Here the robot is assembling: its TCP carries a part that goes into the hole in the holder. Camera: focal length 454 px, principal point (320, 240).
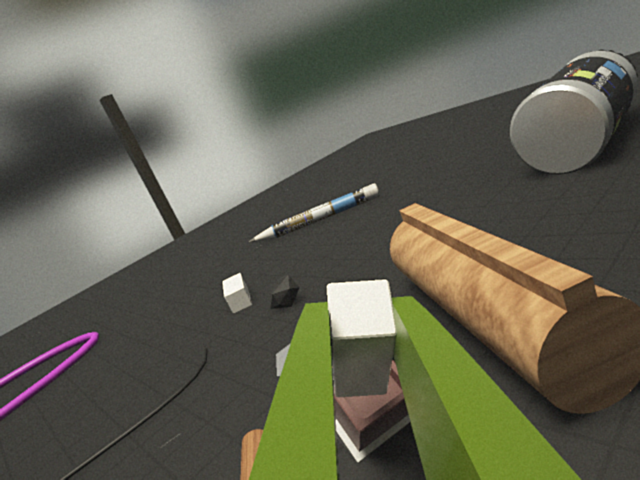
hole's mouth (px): (366, 380)
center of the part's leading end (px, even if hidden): (358, 371)
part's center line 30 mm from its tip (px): (360, 323)
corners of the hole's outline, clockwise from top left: (326, 374), (371, 343), (408, 387), (361, 422)
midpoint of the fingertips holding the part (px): (359, 321)
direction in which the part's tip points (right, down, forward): [0.05, 0.63, 0.77]
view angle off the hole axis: 22.5°
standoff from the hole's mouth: 14.1 mm
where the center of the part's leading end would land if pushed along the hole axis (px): (358, 389)
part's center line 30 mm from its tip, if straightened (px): (359, 322)
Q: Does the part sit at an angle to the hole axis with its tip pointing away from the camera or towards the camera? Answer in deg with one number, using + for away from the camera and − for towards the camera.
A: 0.5
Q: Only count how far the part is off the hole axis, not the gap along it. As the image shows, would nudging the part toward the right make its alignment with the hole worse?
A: No
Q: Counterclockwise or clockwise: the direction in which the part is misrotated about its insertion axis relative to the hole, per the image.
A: clockwise
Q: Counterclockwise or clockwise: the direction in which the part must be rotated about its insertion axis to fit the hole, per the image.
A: counterclockwise
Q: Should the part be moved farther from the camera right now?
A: Yes
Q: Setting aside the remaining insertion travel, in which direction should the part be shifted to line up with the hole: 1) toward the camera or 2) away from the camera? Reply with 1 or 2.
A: 2
